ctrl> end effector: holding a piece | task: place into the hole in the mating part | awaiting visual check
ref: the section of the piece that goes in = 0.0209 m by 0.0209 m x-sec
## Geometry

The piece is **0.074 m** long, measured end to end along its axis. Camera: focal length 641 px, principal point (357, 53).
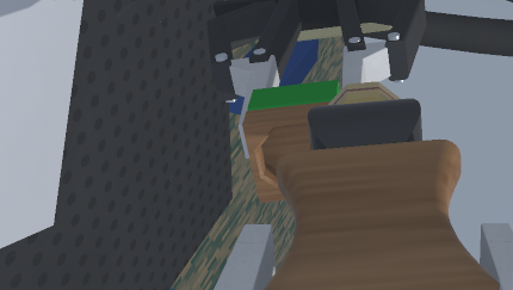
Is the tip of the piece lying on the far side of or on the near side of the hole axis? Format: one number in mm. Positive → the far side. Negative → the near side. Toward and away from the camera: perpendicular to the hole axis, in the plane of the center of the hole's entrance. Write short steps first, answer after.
Tip at (365, 114), hole at (296, 159)
Gap along the axis ≈ 1.7 mm
Pushed straight in, it lands at (365, 112)
Its miss has a component of 51.1 px to the near side
Scale that way ≈ 3.04 px/mm
Offset = 51.1 / 3.04 = 16.8 mm
=> -16.8
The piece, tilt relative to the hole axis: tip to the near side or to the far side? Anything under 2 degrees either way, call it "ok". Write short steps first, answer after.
If it were straight, the piece would be seen about 29° from end-on
It's seen about 28° from end-on
Its tail end leans 29 - 28 = 1° to the near side, so its tip points to the far side
=> ok
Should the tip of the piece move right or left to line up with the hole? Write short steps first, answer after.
Tip at (365, 114), hole at (296, 159)
Gap along the axis ≈ 1.7 mm
Pushed straight in, it lands at (365, 112)
Its miss has a component of 65.8 px right
Scale that way ≈ 3.5 px/mm
Offset = 65.8 / 3.5 = 18.8 mm
=> Left
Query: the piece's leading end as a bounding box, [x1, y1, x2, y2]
[329, 81, 401, 146]
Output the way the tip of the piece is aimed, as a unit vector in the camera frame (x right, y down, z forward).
[-0.02, -0.38, 0.93]
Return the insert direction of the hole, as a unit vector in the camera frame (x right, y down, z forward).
[-0.01, -0.39, 0.92]
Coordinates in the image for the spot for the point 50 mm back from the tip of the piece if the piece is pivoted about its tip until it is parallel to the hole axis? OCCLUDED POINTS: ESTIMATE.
(370, 231)
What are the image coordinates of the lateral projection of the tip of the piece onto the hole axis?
(296, 162)
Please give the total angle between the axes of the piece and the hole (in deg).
1 degree
